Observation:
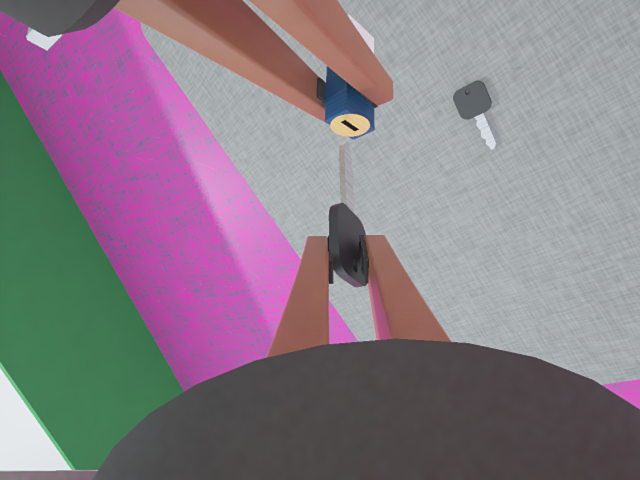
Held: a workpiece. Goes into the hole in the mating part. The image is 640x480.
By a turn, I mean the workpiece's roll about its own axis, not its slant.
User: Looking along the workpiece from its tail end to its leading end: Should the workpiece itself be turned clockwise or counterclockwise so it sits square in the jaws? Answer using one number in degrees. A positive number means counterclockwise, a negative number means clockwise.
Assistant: -25.8
